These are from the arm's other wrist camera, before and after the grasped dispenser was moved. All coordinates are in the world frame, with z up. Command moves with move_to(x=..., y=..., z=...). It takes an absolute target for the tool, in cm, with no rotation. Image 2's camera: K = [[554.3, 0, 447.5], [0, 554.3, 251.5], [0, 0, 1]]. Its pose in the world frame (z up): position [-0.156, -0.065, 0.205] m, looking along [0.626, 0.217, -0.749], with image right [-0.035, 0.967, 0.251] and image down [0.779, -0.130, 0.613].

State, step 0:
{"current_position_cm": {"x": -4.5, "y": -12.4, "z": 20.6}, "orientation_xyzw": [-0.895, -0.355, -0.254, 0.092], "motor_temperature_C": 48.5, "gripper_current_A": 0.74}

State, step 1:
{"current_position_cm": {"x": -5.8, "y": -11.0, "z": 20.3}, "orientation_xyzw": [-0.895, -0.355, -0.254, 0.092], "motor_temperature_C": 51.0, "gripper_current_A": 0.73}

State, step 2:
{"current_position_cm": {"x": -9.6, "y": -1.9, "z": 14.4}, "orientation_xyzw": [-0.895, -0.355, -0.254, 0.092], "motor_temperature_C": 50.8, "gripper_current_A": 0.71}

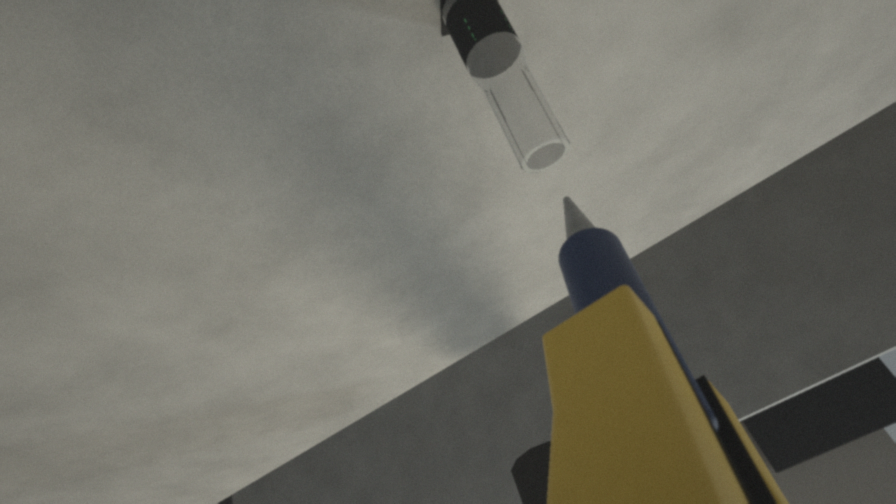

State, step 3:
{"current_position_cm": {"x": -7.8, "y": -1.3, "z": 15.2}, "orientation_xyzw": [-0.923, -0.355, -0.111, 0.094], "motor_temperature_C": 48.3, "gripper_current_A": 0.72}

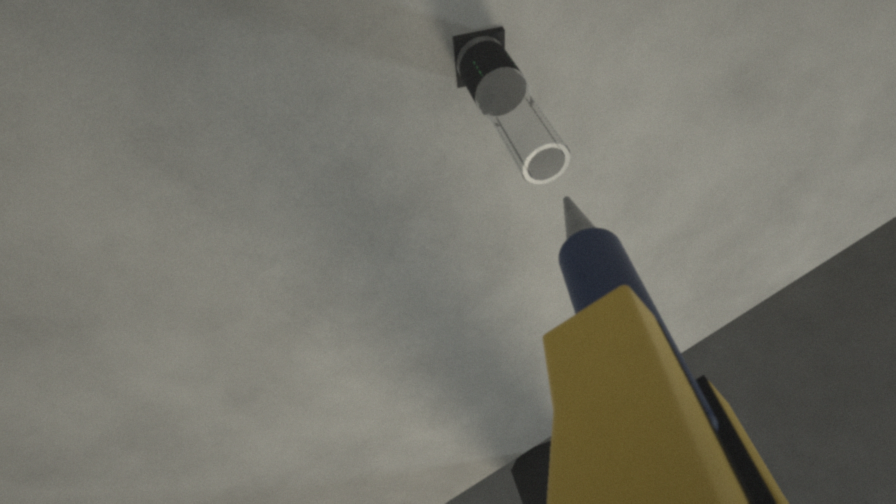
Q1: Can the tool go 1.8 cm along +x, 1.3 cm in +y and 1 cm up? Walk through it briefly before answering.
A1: Now at {"x": -7.8, "y": -1.3, "z": 15.2}
Move by {"x": 1.8, "y": 1.3, "z": 1.0}
x: -7.8 + 1.8 = -6.0
y: -1.3 + 1.3 = 0.0
z: 15.2 + 1.0 = 16.2
Answer: move_to(x=-6.0, y=0.0, z=16.2)
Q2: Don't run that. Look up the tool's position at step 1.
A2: {"x": -5.8, "y": -11.0, "z": 20.3}
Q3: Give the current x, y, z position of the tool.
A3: {"x": -7.8, "y": -1.3, "z": 15.2}
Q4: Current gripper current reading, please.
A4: 0.72 A
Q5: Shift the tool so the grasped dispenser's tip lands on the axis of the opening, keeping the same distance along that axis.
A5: move_to(x=-8.0, y=-1.4, z=15.2)
